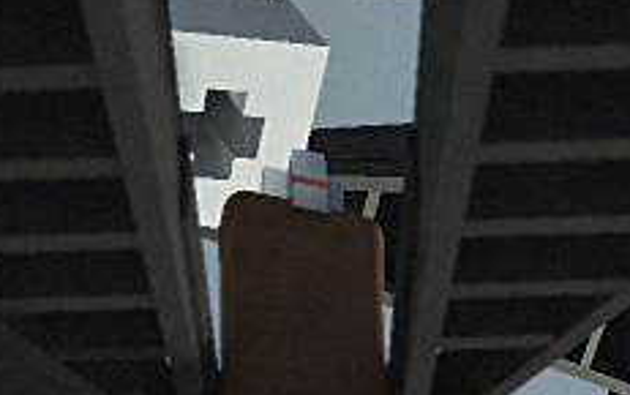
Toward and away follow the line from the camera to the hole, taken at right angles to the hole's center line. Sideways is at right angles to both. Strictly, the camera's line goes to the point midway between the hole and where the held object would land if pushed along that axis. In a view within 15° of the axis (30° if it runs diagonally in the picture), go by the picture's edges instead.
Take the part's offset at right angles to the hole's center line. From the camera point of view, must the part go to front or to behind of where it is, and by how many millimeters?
To front, 5.0 mm
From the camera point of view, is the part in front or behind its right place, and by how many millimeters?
Behind, 5.0 mm
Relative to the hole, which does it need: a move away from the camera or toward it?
toward
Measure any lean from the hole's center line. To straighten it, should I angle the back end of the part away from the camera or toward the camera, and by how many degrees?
Away from the camera, 15 degrees
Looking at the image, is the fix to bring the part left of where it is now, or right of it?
The fix is to bring it left.
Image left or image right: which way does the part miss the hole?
Image right
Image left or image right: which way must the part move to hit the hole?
Image left
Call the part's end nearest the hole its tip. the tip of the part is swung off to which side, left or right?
right
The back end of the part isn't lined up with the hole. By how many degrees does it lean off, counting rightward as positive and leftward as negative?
-12°
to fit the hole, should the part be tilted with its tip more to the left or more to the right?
left
